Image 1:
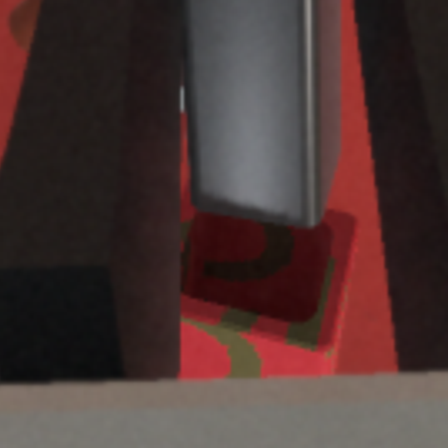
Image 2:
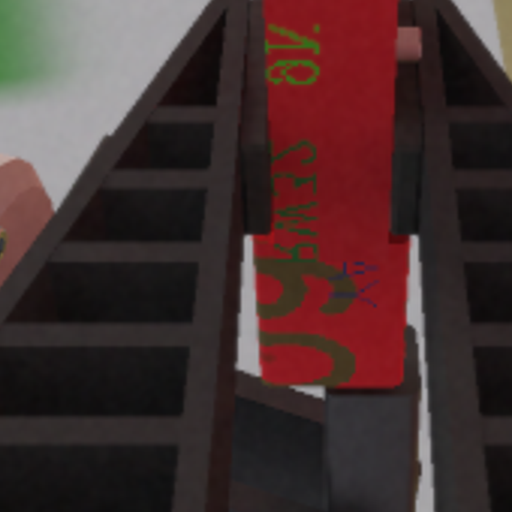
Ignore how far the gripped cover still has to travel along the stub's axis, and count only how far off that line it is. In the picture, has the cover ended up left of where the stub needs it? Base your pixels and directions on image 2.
Yes
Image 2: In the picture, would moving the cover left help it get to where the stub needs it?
No
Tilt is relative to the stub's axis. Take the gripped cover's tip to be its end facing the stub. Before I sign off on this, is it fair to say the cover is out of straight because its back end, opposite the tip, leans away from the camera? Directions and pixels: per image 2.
No
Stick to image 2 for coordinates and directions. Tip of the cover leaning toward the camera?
No
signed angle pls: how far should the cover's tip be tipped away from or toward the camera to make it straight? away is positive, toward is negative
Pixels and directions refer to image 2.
-7°
